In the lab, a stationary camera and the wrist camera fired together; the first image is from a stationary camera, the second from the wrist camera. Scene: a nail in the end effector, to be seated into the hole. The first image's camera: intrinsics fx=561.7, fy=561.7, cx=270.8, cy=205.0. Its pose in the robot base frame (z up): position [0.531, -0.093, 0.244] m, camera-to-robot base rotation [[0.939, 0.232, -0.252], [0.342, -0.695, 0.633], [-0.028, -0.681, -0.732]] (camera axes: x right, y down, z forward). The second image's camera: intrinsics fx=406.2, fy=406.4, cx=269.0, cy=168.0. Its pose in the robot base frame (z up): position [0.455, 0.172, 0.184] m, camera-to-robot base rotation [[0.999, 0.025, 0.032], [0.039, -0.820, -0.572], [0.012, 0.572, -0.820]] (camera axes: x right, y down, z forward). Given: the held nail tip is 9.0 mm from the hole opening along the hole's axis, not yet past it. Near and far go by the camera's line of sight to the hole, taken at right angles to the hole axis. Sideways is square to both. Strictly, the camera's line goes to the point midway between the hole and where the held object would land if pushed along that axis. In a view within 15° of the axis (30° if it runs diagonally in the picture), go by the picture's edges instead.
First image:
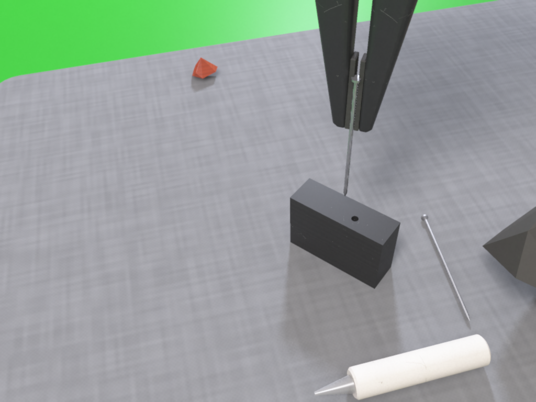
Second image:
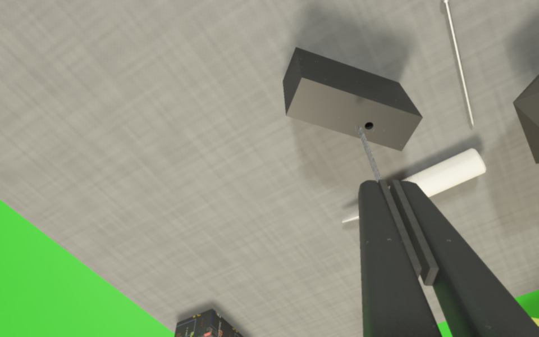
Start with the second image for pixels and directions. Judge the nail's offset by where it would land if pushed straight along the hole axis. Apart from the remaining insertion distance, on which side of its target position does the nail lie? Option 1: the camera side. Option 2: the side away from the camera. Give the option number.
1

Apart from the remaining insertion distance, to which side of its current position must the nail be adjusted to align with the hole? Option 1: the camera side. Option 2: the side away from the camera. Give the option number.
2

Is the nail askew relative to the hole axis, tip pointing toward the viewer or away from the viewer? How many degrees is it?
Toward, 1°

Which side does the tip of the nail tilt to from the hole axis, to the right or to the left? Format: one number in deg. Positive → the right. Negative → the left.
0

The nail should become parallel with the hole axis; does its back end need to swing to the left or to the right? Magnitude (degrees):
0°

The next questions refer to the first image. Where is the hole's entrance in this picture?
[354, 218]

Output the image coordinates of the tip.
[345, 196]

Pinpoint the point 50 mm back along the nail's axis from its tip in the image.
[352, 115]

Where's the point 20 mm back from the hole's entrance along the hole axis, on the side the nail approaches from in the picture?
[358, 190]

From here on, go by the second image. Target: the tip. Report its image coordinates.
[358, 125]

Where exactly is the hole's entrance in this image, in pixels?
[369, 125]

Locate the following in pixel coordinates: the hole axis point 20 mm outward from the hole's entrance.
[380, 151]

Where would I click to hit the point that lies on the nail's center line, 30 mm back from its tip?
[375, 171]

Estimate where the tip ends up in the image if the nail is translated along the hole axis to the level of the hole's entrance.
[354, 115]

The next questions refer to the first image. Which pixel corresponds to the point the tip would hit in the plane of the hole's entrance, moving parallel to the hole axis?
[343, 208]
